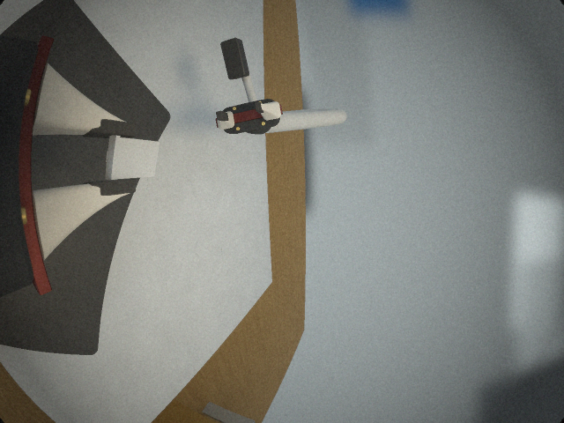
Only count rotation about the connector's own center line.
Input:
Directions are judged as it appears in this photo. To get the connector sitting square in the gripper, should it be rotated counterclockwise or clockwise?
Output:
counterclockwise
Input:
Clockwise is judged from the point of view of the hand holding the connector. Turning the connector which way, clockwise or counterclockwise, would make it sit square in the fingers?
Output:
counterclockwise
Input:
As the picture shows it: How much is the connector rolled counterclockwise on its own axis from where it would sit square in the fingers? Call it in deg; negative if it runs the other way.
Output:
-14
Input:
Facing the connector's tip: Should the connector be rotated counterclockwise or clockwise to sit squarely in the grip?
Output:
clockwise
